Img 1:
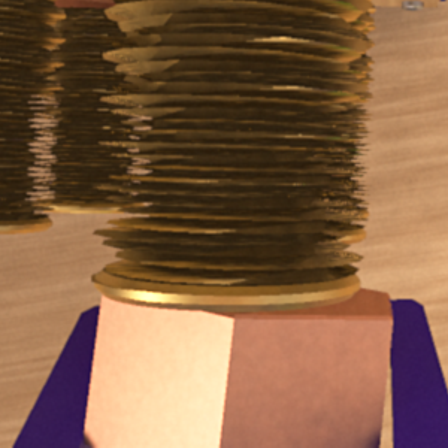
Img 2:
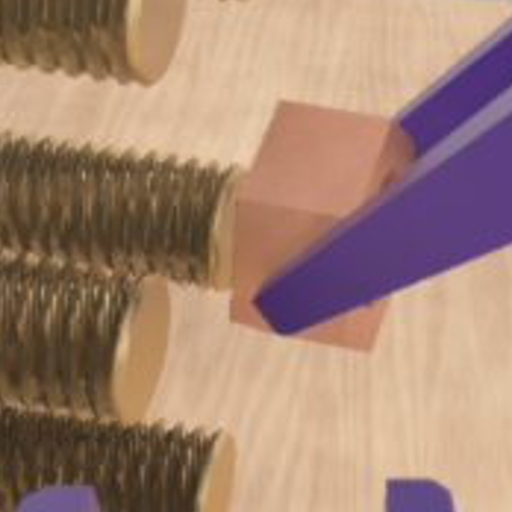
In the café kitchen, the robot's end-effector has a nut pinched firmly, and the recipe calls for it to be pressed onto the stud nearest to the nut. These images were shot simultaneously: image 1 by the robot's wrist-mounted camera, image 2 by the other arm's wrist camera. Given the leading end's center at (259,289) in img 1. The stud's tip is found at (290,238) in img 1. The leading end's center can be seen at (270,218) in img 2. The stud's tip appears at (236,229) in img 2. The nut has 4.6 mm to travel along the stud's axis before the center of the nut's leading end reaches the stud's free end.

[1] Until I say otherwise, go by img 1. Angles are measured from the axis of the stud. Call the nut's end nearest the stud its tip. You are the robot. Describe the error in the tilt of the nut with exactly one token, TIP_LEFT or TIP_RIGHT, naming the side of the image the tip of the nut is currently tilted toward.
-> TIP_RIGHT
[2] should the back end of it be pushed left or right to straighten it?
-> right
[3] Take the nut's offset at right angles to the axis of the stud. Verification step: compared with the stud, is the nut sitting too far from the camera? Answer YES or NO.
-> NO
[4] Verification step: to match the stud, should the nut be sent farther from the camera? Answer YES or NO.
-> YES
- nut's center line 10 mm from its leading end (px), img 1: (247,395)
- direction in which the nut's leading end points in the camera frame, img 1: [0.10, -0.99, 0.09]
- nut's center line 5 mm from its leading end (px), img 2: (311,225)
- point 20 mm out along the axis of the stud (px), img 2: (400,255)
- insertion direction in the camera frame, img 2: [-0.98, -0.14, 0.12]
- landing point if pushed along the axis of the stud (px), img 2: (232,212)
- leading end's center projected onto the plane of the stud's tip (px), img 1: (260,240)
